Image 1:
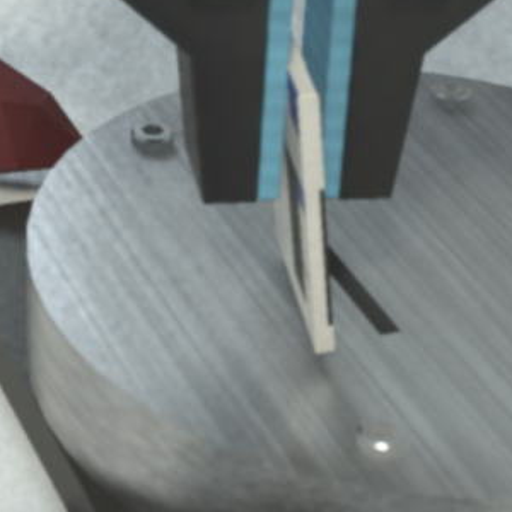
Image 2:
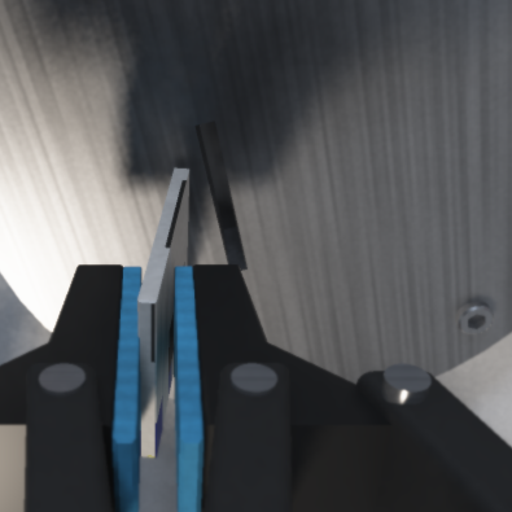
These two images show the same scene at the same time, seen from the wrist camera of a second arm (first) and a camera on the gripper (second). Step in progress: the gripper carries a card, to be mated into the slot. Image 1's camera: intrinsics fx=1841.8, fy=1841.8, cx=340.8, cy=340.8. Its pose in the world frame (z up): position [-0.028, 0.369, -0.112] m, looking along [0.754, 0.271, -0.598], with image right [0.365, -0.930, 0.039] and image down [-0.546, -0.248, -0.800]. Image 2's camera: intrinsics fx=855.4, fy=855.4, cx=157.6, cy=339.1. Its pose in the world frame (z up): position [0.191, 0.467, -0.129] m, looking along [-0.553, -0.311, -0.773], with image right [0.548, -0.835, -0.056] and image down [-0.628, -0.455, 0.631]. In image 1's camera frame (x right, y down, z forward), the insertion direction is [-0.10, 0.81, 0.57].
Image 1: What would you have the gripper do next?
Swing the card's tail end 9° right, pivoting on its leading end. Turn it 14° counterclockwise, as seen from its tail end. Move the card 4.3 mm right and 7.1 mm to the far side. Then slide it straight in.

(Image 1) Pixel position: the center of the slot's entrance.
[343, 276]

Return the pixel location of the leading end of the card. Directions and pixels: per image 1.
[304, 292]

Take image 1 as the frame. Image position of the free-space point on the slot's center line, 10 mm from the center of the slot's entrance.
[352, 204]

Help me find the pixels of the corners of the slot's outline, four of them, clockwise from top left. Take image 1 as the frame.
[289, 225], [309, 222], [401, 331], [380, 335]

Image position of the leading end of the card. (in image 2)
[180, 243]

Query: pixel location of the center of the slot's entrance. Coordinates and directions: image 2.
[222, 201]

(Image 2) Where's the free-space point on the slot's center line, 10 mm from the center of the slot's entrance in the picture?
[228, 238]

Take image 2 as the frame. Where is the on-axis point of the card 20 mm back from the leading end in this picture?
[161, 324]

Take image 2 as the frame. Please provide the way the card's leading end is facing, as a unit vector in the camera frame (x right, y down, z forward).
[0.14, -0.61, 0.78]

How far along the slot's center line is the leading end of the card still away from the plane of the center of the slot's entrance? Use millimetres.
1.8 mm

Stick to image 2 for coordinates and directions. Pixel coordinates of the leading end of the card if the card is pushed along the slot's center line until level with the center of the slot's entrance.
[180, 236]

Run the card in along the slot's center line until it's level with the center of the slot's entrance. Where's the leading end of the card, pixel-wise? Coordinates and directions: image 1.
[303, 305]
